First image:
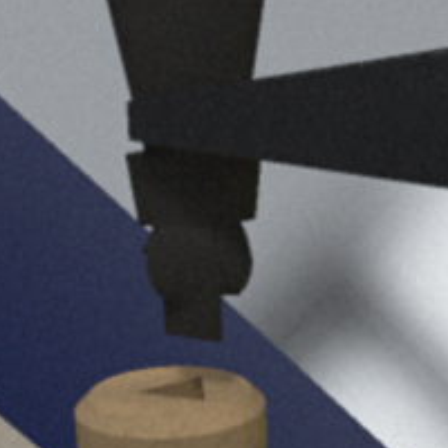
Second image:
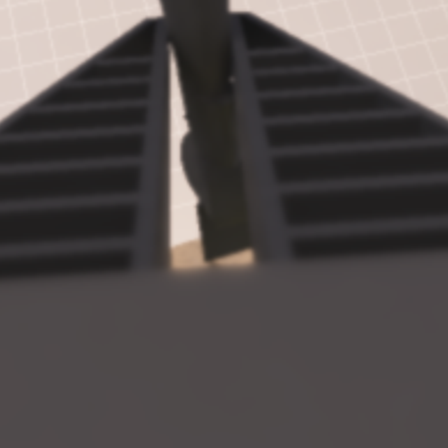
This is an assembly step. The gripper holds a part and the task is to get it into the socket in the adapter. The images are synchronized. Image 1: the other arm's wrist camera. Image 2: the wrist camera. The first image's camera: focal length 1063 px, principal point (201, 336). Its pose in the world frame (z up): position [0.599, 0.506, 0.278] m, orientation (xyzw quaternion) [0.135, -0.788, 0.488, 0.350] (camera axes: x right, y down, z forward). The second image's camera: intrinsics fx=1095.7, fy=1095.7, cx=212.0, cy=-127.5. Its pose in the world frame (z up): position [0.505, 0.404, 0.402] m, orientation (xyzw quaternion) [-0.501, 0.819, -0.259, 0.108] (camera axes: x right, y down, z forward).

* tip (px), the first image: (202, 332)
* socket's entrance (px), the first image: (179, 388)
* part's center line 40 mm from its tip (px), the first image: (189, 54)
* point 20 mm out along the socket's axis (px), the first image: (172, 257)
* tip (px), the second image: (229, 245)
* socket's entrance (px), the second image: (225, 282)
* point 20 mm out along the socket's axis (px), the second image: (219, 163)
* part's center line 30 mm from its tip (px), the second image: (202, 59)
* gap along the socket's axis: 8.6 mm
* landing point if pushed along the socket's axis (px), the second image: (232, 296)
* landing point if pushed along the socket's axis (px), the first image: (205, 388)
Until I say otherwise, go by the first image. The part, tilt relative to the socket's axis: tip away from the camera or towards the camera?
away
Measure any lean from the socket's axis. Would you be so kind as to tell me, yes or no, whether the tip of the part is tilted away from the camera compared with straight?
Yes
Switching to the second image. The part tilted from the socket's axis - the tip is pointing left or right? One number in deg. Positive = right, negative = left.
4.6
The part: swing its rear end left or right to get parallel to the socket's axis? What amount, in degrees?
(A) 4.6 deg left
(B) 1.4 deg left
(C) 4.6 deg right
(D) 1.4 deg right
C
